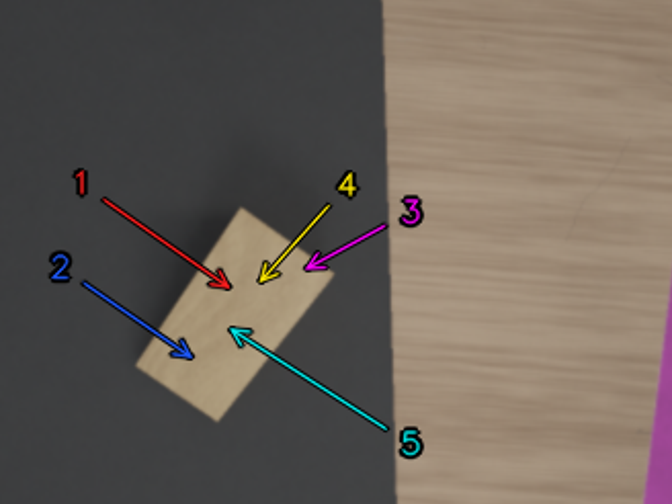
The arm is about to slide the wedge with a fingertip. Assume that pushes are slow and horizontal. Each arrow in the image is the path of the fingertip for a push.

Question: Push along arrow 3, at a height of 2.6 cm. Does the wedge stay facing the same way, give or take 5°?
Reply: Yes.

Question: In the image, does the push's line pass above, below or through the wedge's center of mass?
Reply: Through it

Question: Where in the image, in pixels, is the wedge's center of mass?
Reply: (244, 299)
